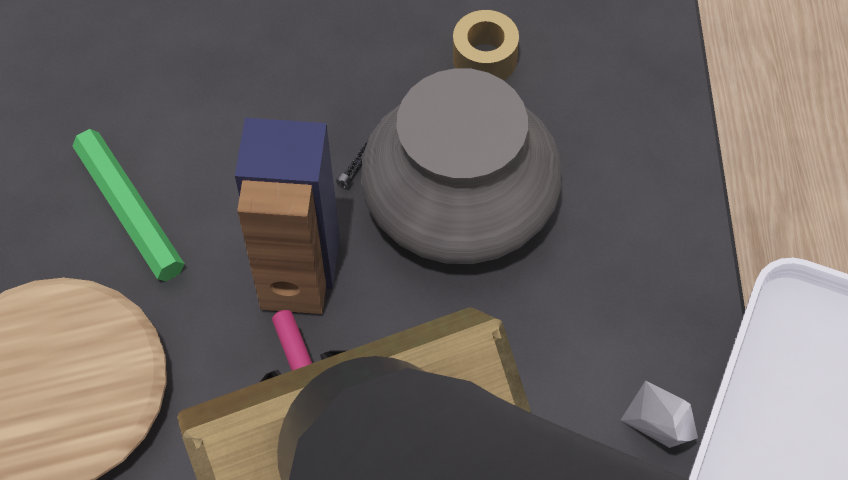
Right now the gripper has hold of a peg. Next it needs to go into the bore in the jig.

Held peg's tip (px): [281, 314]
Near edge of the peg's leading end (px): [281, 310]
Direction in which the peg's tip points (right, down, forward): [-0.37, -0.80, 0.47]
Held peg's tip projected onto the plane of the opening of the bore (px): [285, 288]
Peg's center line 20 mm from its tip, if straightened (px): [274, 361]
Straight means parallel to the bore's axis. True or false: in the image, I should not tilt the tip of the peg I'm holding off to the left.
True
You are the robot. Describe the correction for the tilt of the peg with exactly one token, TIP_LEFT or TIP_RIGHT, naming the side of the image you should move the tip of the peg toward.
TIP_RIGHT
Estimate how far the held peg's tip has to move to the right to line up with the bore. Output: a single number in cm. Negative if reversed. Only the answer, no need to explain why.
0.0
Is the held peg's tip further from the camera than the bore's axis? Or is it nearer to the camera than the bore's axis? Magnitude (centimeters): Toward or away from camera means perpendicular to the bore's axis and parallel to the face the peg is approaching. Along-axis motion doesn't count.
0.0 cm
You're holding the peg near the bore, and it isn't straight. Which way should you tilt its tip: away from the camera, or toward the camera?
toward
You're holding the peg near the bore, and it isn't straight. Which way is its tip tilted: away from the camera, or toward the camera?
away
